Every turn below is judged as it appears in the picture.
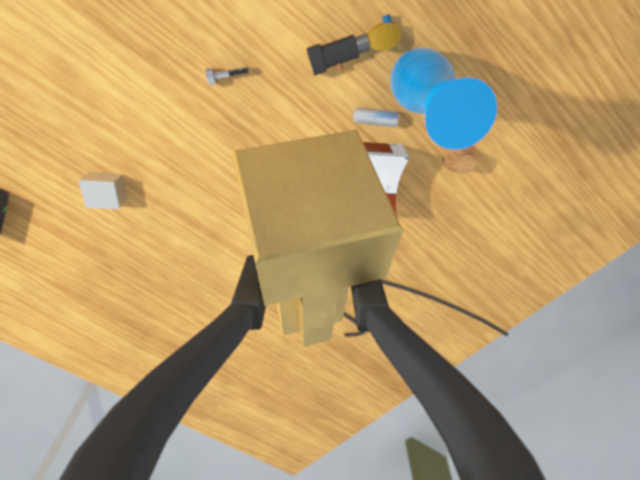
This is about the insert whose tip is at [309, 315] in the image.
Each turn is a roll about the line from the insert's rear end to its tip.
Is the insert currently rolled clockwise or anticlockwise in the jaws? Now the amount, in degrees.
anticlockwise, 16°
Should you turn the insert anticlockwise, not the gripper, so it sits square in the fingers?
no
